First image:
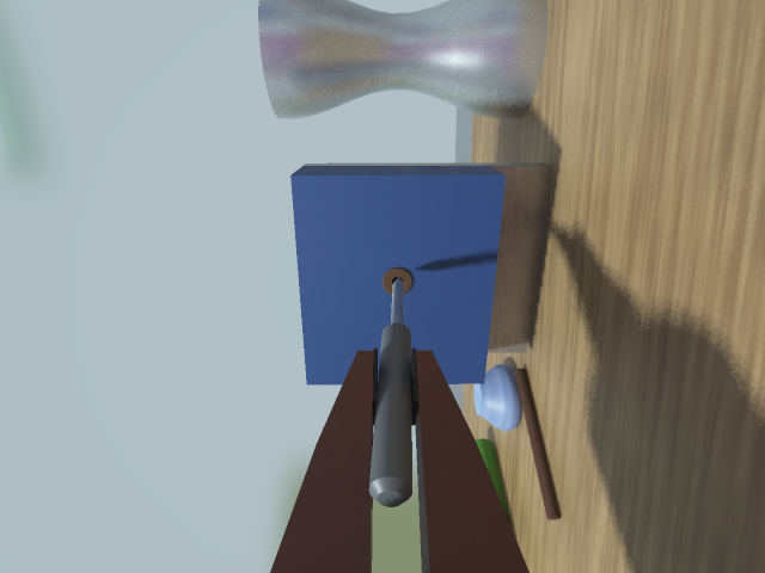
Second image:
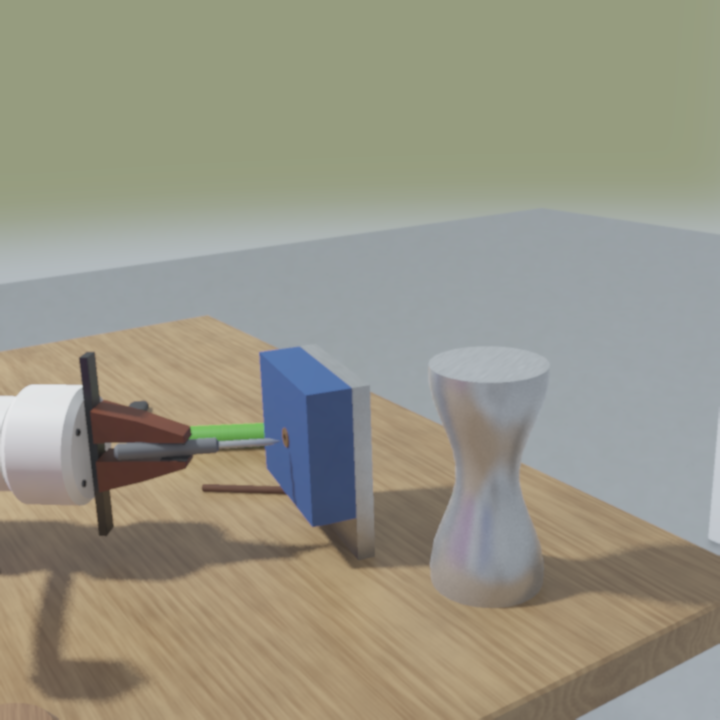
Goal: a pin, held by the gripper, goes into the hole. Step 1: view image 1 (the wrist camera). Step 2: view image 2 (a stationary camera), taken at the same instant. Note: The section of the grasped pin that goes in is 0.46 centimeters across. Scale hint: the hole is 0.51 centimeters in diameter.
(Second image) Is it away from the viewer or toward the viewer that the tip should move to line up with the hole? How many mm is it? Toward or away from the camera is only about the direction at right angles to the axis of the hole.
3.5 mm away

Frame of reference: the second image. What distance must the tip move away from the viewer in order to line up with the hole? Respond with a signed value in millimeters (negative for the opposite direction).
3.5

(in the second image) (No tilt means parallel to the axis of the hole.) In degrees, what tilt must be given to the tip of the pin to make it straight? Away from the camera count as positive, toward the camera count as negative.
+6°

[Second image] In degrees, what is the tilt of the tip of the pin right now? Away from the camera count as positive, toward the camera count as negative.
-6°

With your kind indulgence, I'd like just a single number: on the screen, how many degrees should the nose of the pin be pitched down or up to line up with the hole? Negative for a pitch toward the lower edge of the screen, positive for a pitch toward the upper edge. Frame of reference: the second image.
+6°
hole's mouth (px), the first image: (397, 282)
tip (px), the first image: (398, 277)
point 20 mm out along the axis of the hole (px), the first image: (399, 300)
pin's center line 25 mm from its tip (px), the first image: (397, 309)
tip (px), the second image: (279, 441)
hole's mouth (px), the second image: (284, 437)
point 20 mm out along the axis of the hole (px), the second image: (255, 442)
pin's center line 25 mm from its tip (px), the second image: (241, 443)
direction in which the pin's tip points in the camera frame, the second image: [0.97, -0.04, 0.24]
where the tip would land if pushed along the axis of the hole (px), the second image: (286, 440)
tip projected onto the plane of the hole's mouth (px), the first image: (398, 273)
